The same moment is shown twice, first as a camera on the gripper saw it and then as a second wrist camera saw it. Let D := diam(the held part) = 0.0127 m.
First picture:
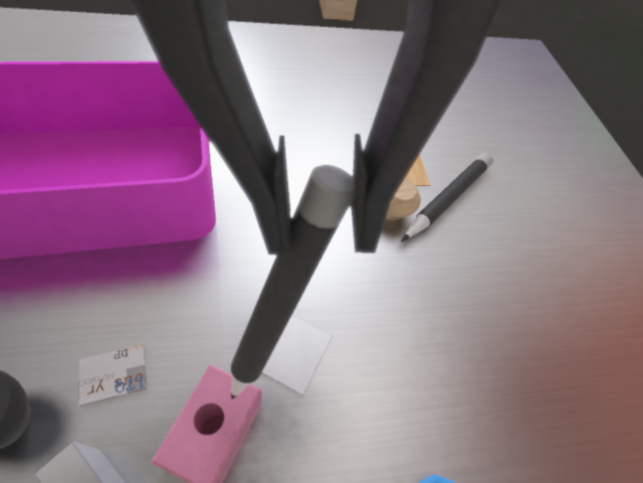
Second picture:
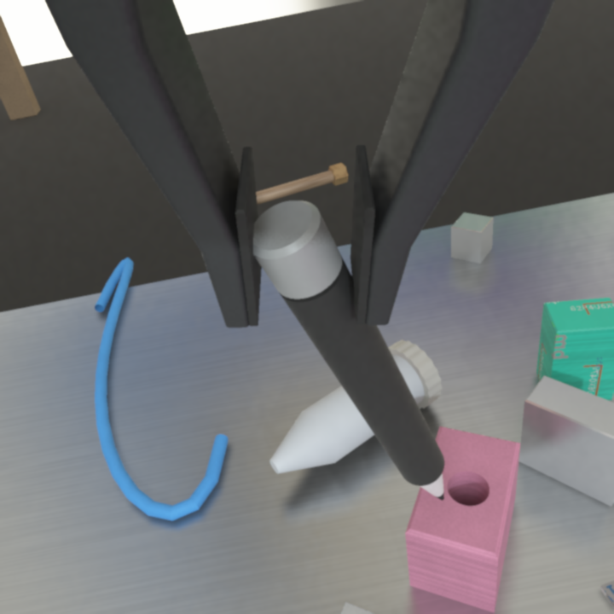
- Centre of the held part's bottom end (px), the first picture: [232, 398]
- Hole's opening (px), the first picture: [209, 418]
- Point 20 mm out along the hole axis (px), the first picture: [203, 410]
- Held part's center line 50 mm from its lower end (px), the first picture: [260, 337]
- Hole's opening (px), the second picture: [468, 488]
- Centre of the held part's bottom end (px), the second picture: [442, 498]
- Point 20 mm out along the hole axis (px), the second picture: [468, 447]
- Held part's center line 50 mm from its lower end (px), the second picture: [400, 427]
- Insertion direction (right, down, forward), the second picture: [0.15, 0.79, 0.59]
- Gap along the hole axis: 7 mm
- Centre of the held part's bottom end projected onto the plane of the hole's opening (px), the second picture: [442, 511]
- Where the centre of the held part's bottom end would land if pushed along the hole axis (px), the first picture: [233, 401]

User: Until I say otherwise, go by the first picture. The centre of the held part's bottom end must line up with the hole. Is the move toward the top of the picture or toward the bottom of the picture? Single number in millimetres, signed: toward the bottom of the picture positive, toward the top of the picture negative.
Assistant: 8

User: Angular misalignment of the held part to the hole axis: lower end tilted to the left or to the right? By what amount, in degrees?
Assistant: Left, 13 degrees

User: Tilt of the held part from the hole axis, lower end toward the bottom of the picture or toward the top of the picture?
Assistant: Down

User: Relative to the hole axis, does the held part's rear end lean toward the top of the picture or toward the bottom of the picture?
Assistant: Up

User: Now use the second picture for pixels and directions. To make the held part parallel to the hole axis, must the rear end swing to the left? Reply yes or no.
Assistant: No

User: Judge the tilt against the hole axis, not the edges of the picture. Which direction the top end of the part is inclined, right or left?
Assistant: It is inclined to the left.
